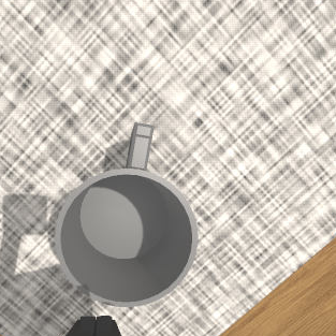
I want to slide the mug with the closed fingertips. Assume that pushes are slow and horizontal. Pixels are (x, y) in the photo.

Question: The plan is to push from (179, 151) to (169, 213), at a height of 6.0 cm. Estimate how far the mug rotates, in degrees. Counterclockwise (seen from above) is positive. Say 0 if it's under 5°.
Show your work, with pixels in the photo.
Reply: In the photo, it goes mostly down.
The center of mass is at (125, 217). Projected to the push's height, it's at (126, 222).
The push's line passes right of the center of mass.
Pushing down, right of the center of mass, turns it clockwise.
Answer: -24
